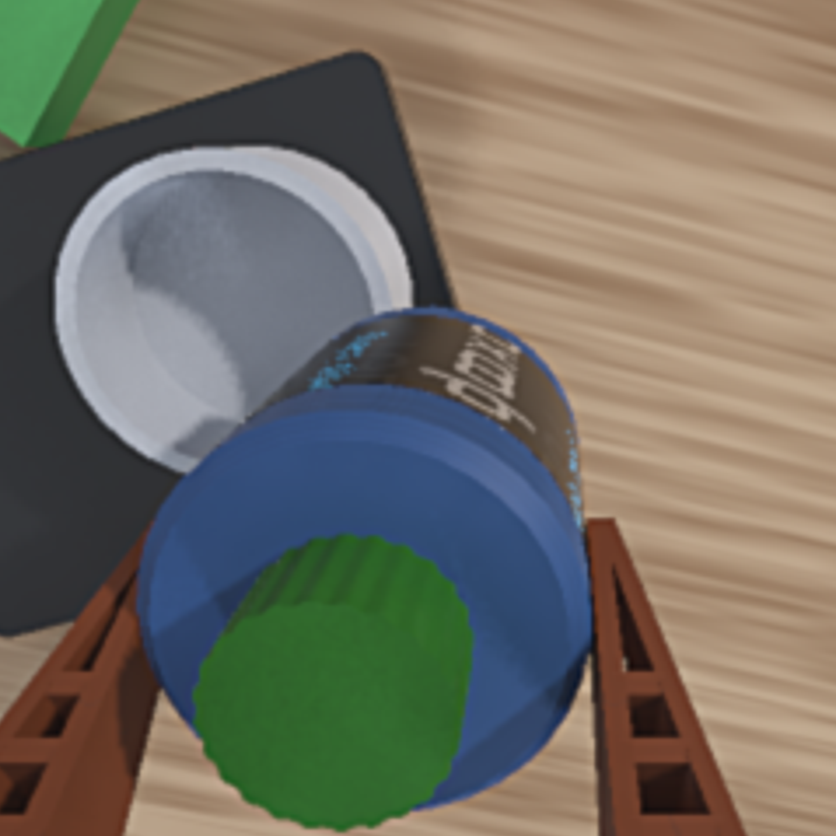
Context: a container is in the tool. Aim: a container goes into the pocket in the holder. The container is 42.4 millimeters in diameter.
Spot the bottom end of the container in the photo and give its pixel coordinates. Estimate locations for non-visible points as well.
(432, 448)
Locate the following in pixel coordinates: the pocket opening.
(225, 325)
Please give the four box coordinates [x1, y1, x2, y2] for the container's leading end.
[301, 319, 563, 566]
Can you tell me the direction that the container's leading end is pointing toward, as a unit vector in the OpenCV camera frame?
[0.04, -0.31, 0.95]
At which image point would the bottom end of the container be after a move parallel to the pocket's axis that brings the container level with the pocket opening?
(435, 436)
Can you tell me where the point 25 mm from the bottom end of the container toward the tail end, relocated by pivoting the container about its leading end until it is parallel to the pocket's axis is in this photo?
(414, 518)
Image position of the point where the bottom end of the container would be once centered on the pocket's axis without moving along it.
(214, 332)
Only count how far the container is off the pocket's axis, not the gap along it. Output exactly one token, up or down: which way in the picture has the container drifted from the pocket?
down
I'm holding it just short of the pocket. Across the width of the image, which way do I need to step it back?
To the left.
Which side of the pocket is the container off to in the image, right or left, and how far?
Right, 29.9 mm
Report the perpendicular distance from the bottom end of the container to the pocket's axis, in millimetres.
34.5
